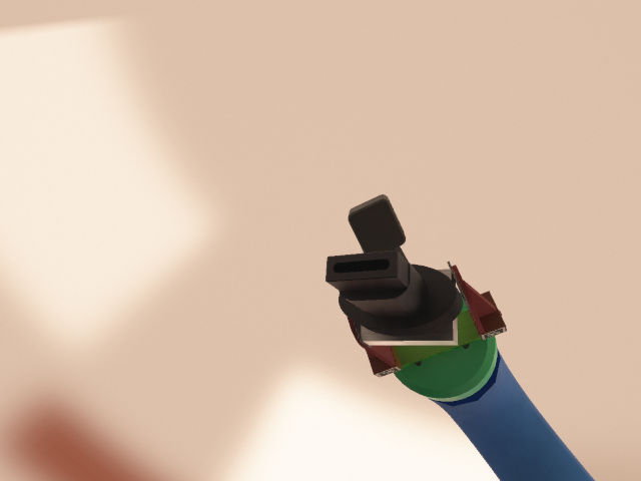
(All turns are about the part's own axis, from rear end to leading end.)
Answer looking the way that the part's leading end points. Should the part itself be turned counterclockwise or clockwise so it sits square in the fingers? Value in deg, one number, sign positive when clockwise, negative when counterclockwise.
21
